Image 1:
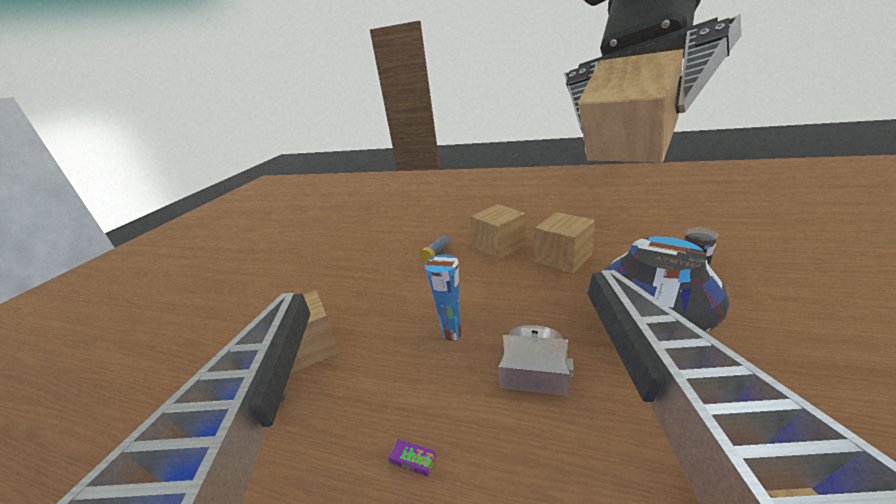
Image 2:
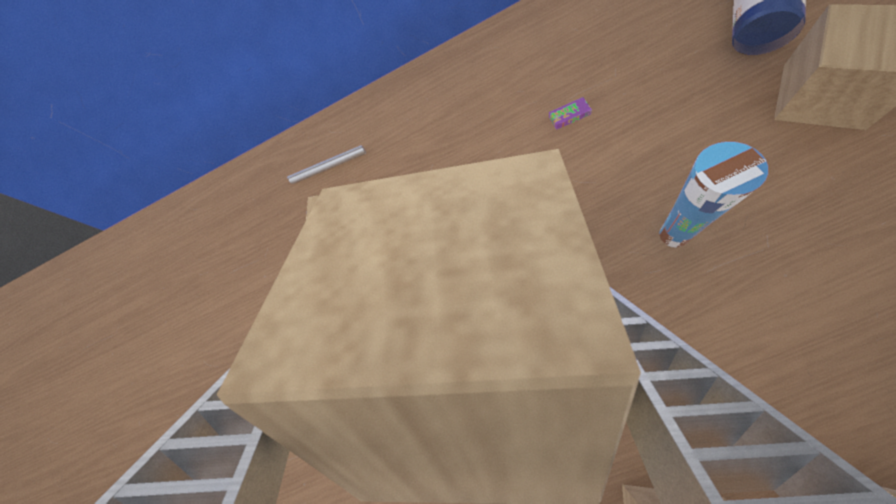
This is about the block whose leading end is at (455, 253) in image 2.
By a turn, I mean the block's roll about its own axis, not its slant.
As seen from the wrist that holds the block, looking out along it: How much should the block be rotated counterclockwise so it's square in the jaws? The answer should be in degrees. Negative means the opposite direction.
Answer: -9.1

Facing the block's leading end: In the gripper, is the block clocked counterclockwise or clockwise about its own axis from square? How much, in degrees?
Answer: 9.1° clockwise

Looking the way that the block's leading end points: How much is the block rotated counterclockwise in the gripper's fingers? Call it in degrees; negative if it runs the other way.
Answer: 9.1
